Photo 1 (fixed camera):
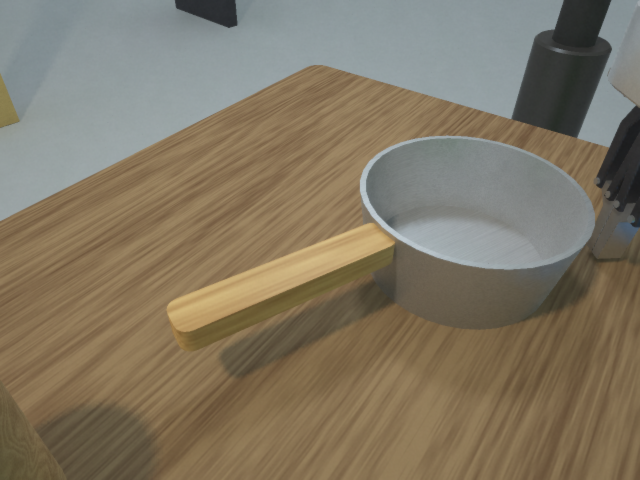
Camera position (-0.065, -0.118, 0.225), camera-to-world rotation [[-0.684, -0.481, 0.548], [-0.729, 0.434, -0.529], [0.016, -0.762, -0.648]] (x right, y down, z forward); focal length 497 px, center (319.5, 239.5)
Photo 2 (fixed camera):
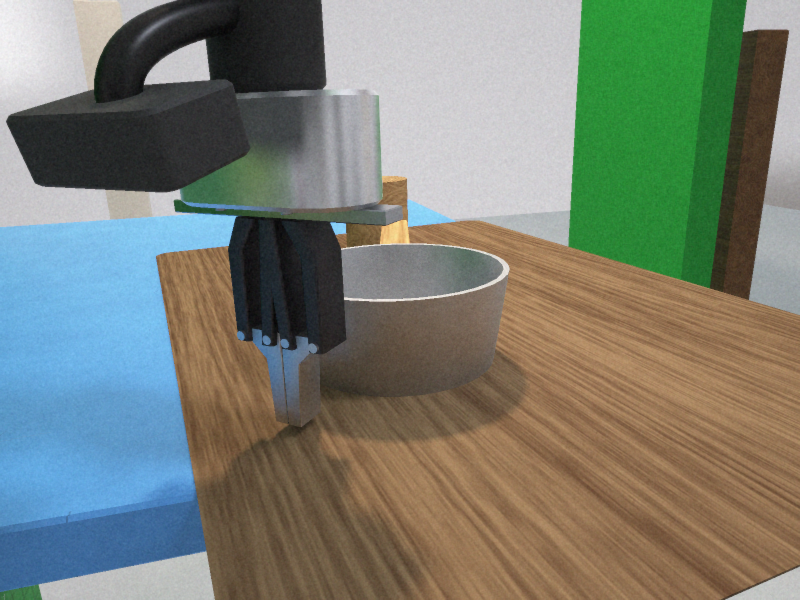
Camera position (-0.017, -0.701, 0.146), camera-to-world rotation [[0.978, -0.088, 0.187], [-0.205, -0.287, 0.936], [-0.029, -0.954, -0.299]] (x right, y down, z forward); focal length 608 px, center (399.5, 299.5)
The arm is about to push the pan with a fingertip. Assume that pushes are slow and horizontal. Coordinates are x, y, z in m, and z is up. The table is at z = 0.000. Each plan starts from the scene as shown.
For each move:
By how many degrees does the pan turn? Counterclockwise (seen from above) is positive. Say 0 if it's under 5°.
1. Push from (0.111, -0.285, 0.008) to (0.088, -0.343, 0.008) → -12
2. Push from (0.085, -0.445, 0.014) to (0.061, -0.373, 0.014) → 0
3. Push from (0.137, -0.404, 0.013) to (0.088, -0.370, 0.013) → 0
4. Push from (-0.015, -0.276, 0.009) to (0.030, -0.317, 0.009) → 0
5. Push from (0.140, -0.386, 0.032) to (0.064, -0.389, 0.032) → -28
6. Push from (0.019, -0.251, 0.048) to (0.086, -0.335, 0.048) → -36
